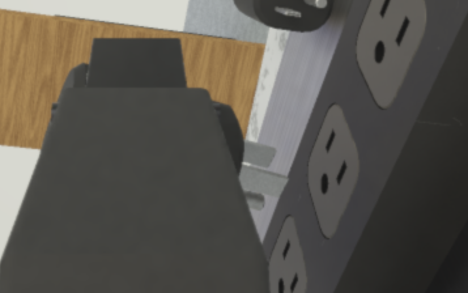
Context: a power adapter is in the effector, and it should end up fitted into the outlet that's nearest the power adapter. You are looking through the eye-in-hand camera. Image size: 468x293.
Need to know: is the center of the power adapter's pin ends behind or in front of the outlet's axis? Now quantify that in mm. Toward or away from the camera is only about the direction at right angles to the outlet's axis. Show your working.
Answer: Tip at [270, 186], outlet at [330, 169]
Gap along the axis ≈ 18.8 mm
Pushed straight in, it lands at [334, 193]
Its miss has a component of 4.5 px toward the viewer
Scale that way ≈ 1.36 px/mm
Offset = 4.5 / 1.36 = 3.3 mm
=> 3.3 mm in front

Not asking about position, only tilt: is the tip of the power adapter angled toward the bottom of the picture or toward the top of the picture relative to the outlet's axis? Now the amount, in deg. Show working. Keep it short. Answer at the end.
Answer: Tip at [270, 186]
10 mm back along its center line: [238, 178]
If it were straight, that would be at [236, 183]
The difference has a component of 5.1 px toward the top of the picture
At about 3.72 px/mm, that's 5.1 / 3.72 = 1.4 mm
Its rear end leans asin(1.4 / 10) = 8° that way, so its tip points toward the bottom of the picture
=> 8° down

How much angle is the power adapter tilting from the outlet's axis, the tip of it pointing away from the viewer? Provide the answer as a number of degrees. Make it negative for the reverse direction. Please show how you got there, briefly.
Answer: If it were straight, the power adapter would be seen about 73° from end-on
It's seen about 64° from end-on
Its rear end leans 73 - 64 = 9° toward the viewer, so its tip points away from the viewer
=> 9

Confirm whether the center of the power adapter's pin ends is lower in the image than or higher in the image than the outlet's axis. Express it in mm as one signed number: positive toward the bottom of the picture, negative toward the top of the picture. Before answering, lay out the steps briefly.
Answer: Tip at [270, 186], outlet at [330, 169]
Gap along the axis ≈ 18.8 mm
Pushed straight in, it lands at [334, 193]
Its miss has a component of 23.5 px toward the bottom of the picture
Scale that way ≈ 3.59 px/mm
Offset = 23.5 / 3.59 = 6.5 mm
=> 6.5

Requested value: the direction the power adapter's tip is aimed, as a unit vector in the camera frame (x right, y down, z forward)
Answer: [0.93, 0.30, 0.23]

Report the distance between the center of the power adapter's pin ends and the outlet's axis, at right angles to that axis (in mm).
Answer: 7.4
